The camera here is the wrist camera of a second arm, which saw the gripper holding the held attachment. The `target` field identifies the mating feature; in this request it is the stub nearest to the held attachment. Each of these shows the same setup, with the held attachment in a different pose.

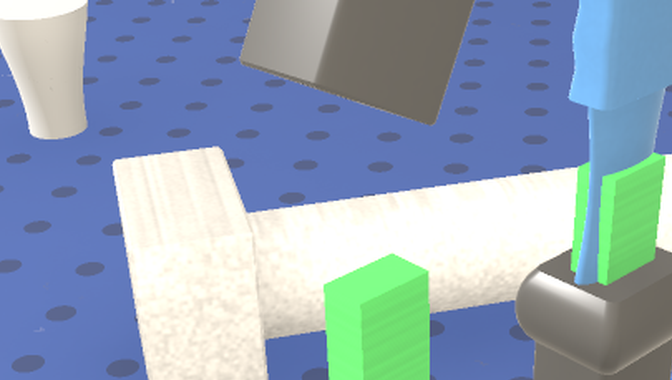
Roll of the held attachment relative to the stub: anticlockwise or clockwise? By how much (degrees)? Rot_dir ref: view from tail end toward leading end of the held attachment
1° clockwise
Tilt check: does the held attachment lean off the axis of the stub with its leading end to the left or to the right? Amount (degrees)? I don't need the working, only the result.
20° left

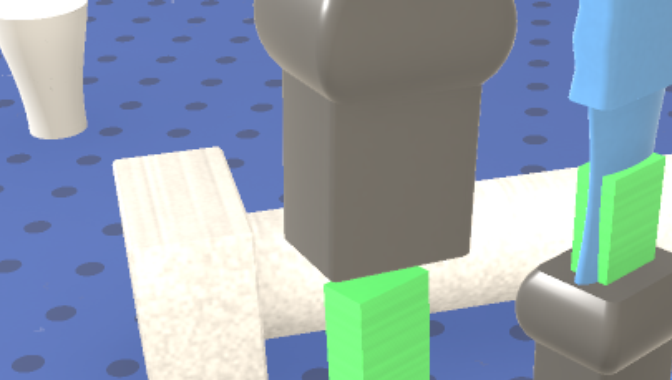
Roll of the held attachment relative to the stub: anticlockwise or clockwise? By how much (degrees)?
15° clockwise
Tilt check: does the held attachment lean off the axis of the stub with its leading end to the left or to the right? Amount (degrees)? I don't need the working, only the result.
3° left

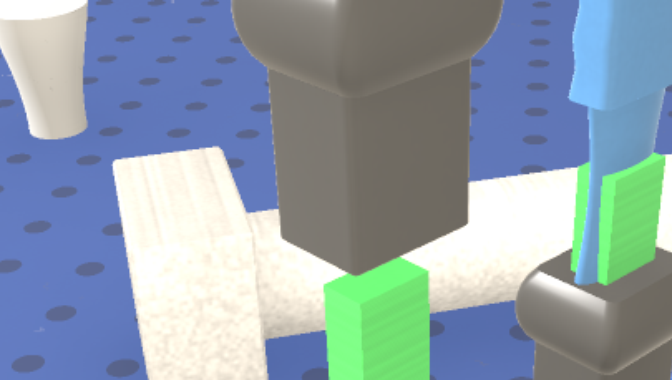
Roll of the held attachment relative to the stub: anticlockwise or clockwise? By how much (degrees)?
0°
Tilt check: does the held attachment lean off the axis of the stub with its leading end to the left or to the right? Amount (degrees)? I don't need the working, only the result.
0°

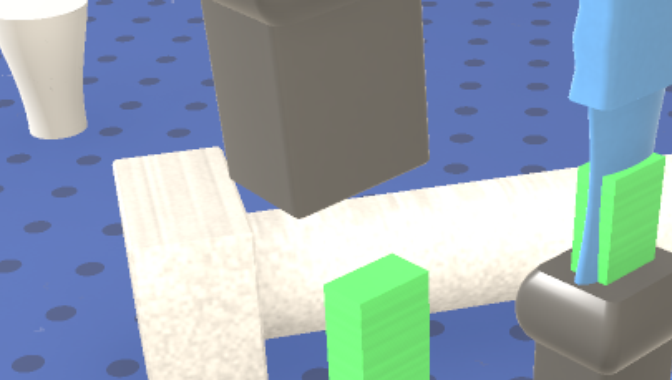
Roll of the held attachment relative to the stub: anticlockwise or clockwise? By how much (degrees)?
4° clockwise
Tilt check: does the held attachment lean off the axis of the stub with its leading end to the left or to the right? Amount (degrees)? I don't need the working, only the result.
3° right

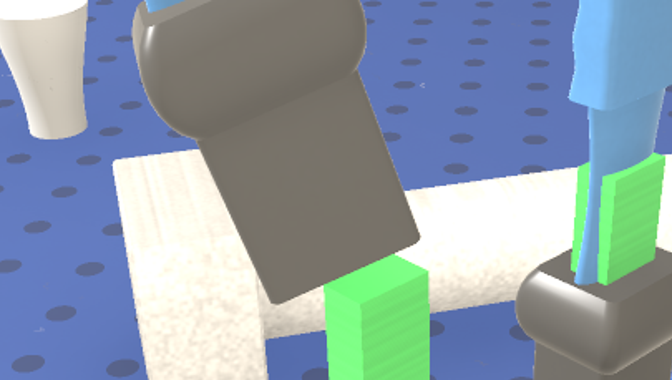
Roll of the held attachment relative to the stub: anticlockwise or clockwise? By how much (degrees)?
28° clockwise
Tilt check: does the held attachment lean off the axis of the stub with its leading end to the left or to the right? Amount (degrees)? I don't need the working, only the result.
18° right

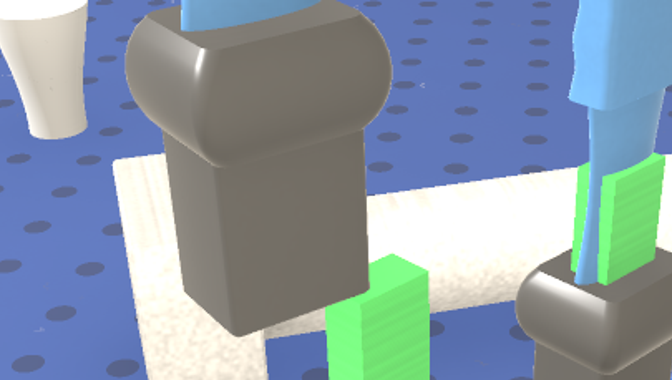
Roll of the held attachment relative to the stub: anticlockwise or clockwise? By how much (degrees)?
9° clockwise
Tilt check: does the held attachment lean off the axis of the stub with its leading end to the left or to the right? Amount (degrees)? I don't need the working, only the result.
0°
